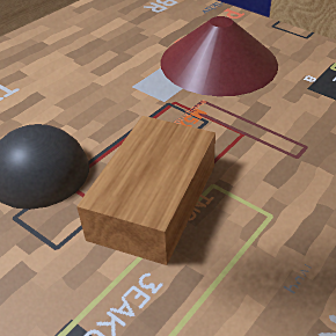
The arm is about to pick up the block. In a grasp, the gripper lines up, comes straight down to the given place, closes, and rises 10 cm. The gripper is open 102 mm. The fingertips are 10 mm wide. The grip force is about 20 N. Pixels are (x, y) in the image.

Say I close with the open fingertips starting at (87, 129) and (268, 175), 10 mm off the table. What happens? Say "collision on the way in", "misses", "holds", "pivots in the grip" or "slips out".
holds
